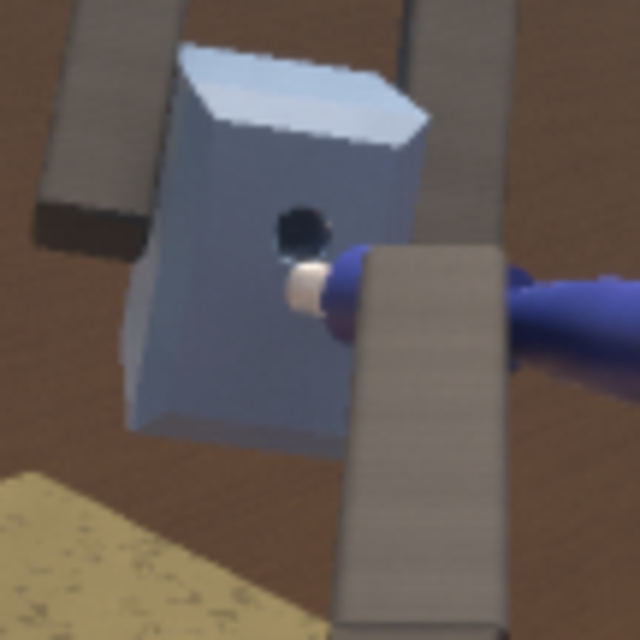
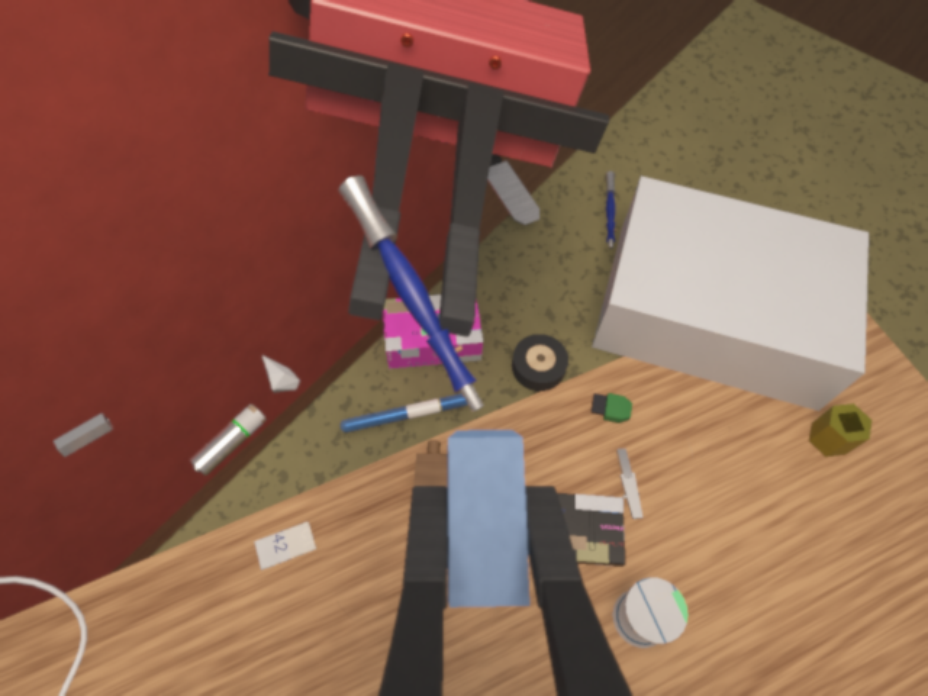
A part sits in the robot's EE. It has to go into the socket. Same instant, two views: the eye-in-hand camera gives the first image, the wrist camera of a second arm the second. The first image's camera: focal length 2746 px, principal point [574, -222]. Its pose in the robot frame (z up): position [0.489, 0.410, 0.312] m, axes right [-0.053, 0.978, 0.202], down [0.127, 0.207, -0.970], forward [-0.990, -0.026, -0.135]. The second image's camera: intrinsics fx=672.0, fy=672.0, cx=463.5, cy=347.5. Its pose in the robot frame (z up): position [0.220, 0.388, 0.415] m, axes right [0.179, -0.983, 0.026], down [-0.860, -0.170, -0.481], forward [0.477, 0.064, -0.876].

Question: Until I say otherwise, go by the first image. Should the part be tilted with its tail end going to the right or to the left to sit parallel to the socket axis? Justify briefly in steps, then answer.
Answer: Leading end at [305, 287]
30 mm back along its center line: [566, 330]
If it were straight, that would be at [345, 364]
The difference has a component of 230.3 px to the right
At about 15.5 px/mm, that's 230.3 / 15.5 = 14.9 mm
Its tail end leans asin(14.9 / 30) = 30° that way, so its leading end points to the left
Final answer: Left

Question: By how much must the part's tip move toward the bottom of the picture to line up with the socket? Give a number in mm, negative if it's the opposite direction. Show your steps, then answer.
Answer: Leading end at [305, 287], socket at [301, 235]
Gap along the axis ≈ 7.9 mm
Pushed straight in, it lands at [296, 271]
Its miss has a component of 35.0 px toward the bottom of the picture
Scale that way ≈ 13.26 px/mm
Offset = 35.0 / 13.26 = 2.6 mm
Final answer: -2.6
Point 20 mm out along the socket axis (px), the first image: [325, 277]
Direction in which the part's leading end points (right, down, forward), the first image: [-0.64, 0.05, 0.76]
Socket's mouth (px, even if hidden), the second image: [479, 435]
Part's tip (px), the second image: [478, 408]
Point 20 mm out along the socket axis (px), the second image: [478, 364]
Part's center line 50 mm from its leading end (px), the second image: [391, 256]
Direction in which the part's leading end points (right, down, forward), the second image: [0.49, 0.86, -0.14]
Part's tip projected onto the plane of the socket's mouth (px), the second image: [478, 437]
